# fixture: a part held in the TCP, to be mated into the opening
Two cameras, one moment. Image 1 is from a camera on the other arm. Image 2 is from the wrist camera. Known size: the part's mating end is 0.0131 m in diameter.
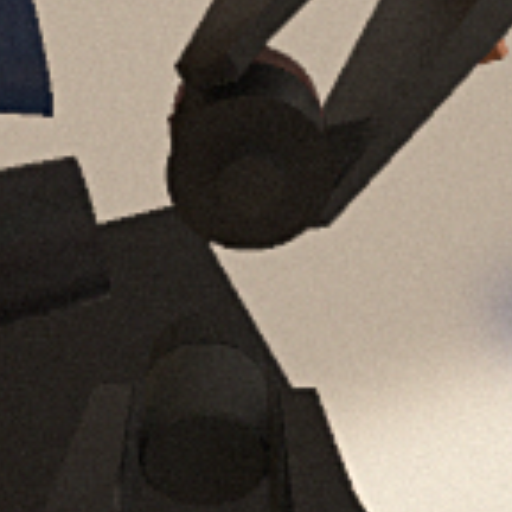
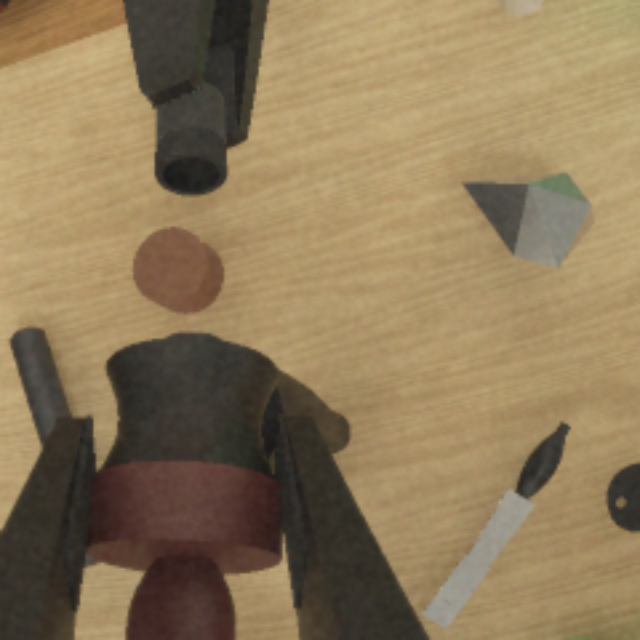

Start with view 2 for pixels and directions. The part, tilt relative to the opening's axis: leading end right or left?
Right
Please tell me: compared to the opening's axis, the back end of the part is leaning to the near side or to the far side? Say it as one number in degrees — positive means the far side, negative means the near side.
1
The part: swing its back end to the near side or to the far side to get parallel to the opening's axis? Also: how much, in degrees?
Near side, 1°
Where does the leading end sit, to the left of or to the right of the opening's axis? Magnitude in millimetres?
Right, 0.2 mm
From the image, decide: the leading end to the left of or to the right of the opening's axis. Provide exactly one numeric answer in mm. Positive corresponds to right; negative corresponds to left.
0.2
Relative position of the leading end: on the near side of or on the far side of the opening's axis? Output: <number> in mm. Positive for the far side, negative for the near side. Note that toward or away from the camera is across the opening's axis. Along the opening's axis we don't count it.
-9.3
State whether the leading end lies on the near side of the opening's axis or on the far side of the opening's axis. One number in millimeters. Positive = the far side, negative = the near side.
-9.3
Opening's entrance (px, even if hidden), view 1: [206, 360]
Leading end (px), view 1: [251, 188]
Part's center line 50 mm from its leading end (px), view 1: [245, 103]
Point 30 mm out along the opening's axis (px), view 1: [207, 261]
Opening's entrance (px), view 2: [191, 175]
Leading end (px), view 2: [193, 345]
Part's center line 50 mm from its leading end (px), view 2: [181, 604]
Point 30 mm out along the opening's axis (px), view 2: [192, 283]
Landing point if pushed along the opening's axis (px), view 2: [191, 149]
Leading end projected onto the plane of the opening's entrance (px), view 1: [260, 335]
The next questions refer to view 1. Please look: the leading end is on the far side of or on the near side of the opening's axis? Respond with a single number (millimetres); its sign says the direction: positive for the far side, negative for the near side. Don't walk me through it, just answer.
-4.3
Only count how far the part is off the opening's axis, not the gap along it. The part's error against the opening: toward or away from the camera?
Toward
